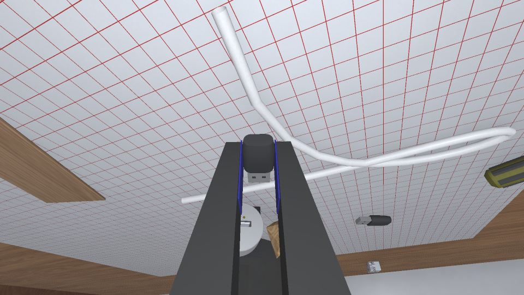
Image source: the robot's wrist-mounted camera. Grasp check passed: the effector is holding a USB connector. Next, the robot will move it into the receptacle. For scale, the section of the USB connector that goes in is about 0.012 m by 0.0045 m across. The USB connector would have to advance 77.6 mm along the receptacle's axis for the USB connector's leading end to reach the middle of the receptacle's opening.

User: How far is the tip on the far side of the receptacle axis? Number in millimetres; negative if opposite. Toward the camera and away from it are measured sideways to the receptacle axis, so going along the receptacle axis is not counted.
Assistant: -2.5
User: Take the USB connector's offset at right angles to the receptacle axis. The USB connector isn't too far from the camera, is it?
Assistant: No, it isn't.
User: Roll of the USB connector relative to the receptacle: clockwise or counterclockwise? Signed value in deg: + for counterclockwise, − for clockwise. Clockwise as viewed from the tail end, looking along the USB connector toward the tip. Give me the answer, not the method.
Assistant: -1
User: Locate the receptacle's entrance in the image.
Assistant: (243, 223)
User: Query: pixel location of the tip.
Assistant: (259, 179)
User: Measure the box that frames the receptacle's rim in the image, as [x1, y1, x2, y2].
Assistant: [236, 220, 251, 226]
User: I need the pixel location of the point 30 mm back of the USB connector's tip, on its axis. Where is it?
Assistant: (258, 144)
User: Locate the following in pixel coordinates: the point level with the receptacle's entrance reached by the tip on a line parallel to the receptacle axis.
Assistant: (243, 226)
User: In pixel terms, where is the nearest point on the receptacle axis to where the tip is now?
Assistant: (258, 175)
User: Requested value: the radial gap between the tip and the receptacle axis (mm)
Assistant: 2.6 mm
